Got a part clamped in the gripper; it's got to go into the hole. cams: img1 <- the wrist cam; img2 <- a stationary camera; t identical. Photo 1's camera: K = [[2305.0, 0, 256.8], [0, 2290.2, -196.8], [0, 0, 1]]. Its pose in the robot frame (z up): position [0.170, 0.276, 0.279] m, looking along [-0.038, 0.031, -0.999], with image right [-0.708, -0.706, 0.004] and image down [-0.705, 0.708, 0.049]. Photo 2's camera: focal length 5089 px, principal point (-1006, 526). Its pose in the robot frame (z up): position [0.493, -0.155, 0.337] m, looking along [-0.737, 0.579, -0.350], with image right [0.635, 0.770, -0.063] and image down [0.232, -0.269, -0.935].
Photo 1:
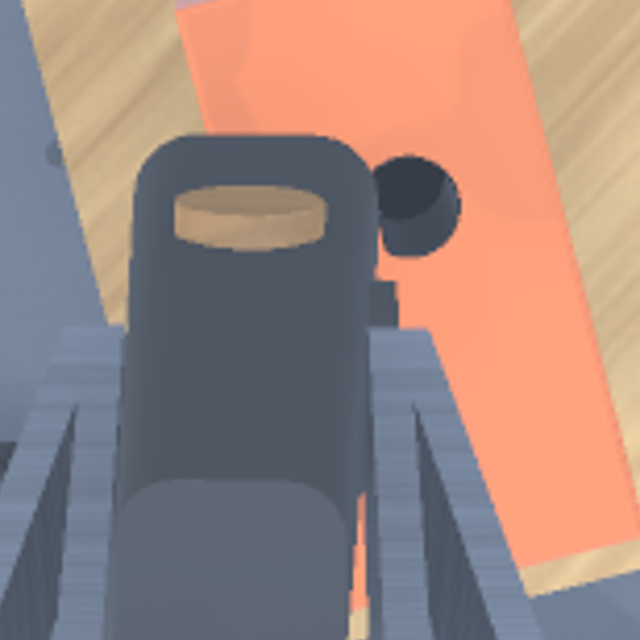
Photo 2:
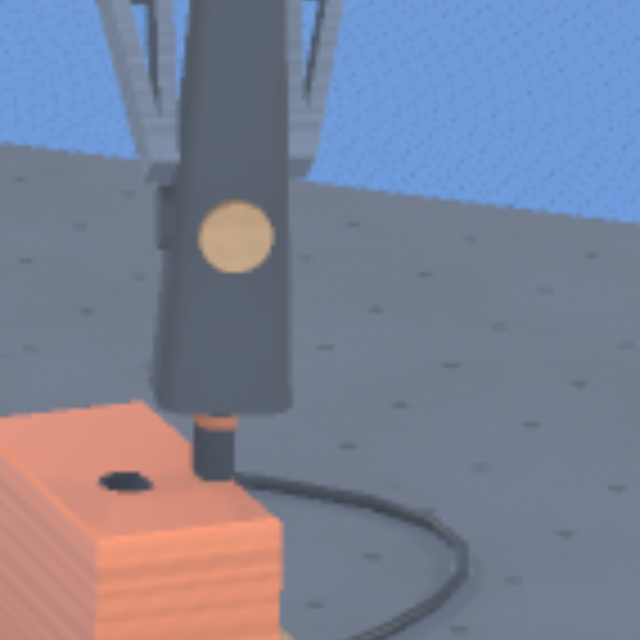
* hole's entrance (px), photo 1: (408, 207)
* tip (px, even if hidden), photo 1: (257, 222)
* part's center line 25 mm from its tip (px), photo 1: (250, 318)
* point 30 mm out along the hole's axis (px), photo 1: (447, 330)
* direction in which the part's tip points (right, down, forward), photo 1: [0.02, -0.04, 1.00]
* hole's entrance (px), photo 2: (128, 481)
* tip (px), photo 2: (216, 474)
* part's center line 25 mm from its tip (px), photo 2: (225, 270)
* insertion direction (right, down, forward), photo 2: [0.06, 0.93, 0.35]
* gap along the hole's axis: 0.2 mm
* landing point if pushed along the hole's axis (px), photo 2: (216, 476)
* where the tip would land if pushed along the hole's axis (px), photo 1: (257, 222)

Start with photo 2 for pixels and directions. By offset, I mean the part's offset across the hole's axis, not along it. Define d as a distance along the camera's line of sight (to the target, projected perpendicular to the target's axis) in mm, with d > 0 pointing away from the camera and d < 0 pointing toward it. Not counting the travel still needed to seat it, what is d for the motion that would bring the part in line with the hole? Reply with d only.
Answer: -2.3

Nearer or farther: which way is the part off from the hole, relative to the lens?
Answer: Farther

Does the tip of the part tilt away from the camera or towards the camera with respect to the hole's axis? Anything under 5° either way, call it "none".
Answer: none

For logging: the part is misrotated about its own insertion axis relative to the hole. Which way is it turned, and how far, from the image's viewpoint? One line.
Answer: clockwise 15 degrees

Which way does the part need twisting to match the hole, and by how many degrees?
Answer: Counterclockwise, 15°

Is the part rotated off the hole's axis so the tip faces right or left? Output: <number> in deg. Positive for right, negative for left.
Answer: -1
